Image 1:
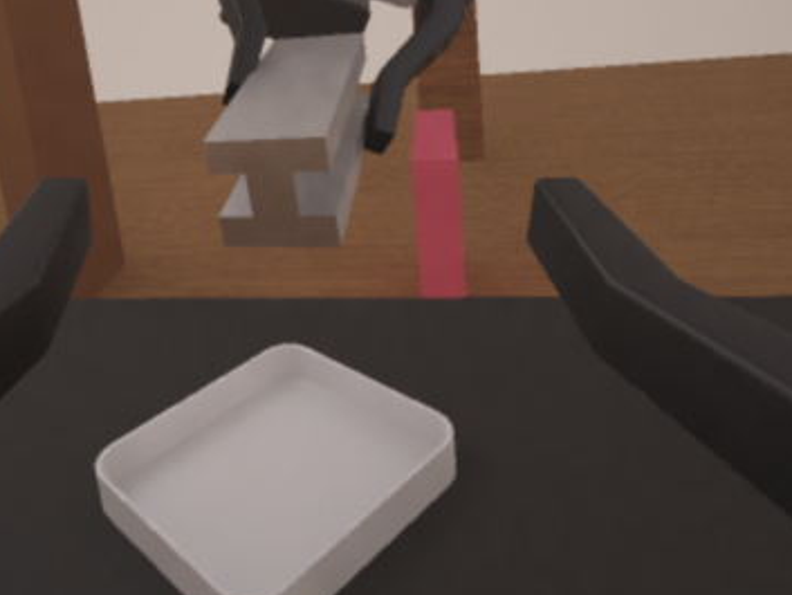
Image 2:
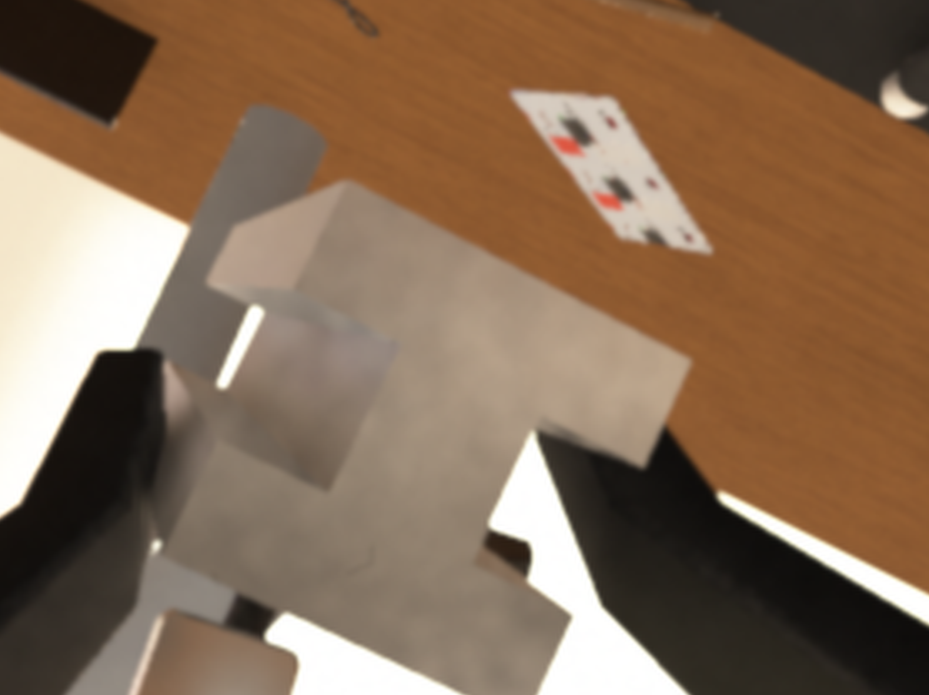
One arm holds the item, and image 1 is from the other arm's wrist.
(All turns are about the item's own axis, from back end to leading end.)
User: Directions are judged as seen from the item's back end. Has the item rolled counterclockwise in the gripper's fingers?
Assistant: No
